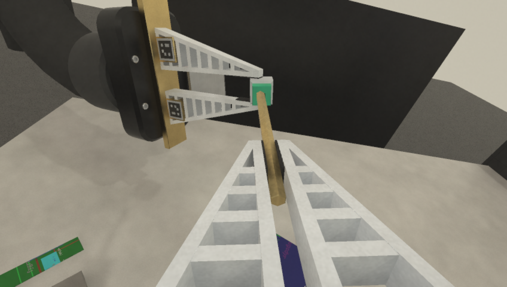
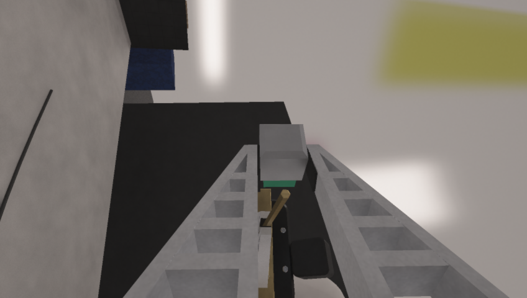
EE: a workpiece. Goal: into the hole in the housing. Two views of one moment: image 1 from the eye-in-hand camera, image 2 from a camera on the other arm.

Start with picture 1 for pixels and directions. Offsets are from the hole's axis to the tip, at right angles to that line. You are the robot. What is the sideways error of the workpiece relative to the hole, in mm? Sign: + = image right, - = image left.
-1.0 mm
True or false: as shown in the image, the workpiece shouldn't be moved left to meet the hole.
True
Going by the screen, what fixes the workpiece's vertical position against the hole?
Bring it lower
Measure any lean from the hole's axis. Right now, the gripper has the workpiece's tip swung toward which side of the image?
Left
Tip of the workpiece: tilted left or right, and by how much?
Left by 3°
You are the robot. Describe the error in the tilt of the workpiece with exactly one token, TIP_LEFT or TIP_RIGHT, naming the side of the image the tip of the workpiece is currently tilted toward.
TIP_LEFT
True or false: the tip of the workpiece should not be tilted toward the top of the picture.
True
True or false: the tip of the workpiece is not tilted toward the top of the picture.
False
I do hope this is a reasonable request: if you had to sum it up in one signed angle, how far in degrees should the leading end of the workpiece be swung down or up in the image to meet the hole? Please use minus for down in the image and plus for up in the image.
-8°
